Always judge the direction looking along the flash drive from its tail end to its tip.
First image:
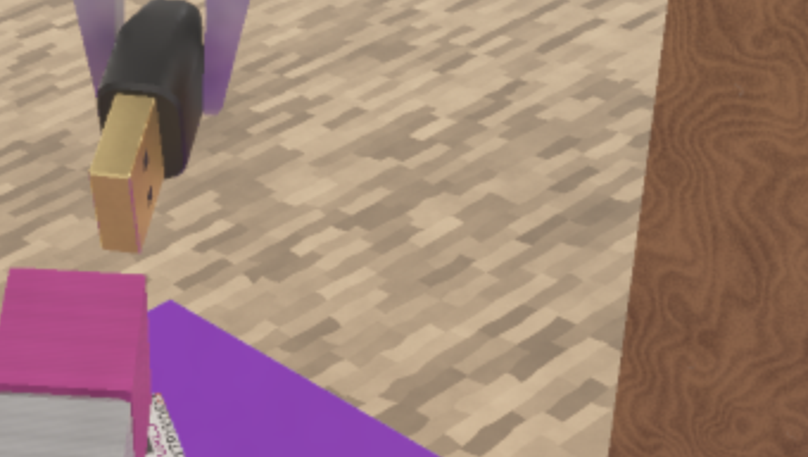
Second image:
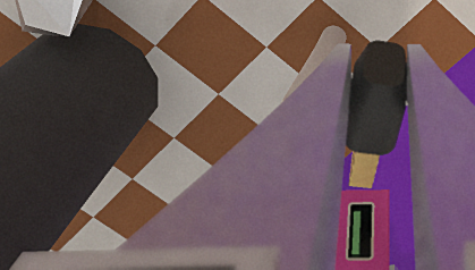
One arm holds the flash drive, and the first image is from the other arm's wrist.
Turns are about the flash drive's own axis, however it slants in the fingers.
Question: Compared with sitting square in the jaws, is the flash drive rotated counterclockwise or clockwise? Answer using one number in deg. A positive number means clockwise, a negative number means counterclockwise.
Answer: 3
